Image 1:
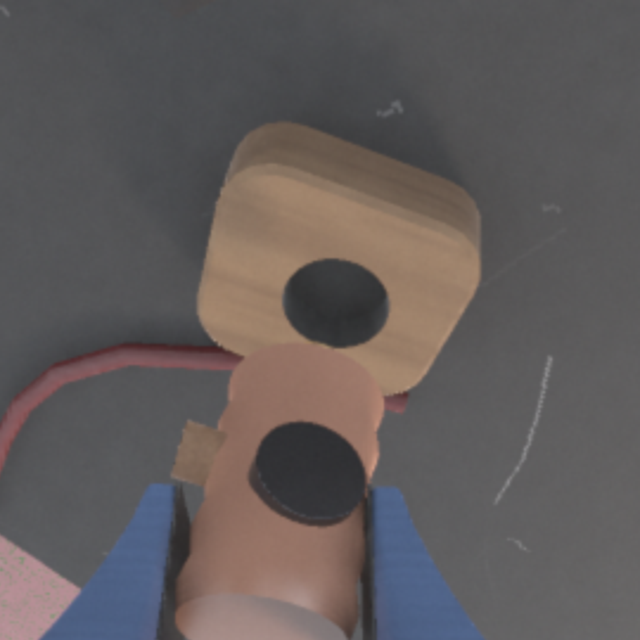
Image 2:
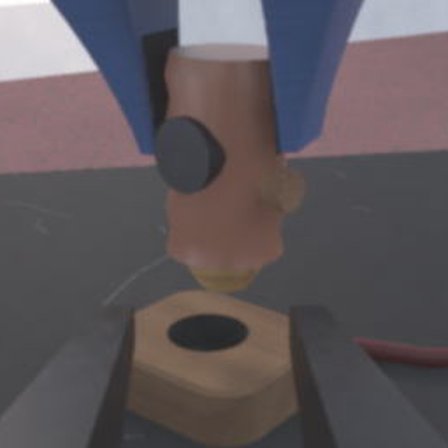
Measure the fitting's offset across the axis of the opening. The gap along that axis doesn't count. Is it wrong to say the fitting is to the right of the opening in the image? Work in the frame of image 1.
Yes

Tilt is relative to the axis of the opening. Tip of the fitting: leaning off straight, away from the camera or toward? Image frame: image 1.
Toward

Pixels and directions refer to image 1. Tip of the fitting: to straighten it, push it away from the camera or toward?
Away

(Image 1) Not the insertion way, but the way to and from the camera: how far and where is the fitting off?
4.5 mm too far from the camera

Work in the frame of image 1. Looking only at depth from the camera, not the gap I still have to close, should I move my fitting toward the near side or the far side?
Toward the near side.

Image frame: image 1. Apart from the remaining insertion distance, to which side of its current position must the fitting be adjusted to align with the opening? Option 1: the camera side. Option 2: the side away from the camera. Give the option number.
1
